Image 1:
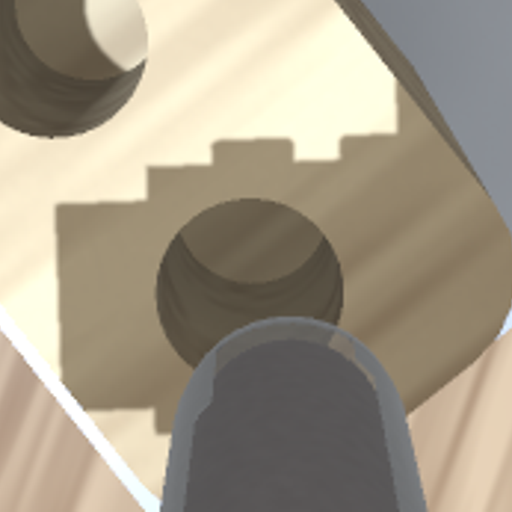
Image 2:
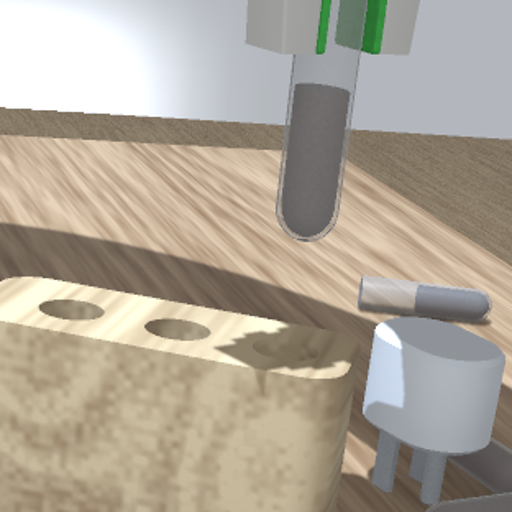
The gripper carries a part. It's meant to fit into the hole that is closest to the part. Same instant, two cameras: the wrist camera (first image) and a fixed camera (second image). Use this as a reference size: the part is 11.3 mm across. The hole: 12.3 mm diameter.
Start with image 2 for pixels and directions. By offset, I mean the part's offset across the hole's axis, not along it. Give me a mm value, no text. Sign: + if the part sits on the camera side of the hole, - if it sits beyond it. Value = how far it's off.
-2.5
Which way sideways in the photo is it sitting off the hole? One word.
right
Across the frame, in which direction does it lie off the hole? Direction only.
right
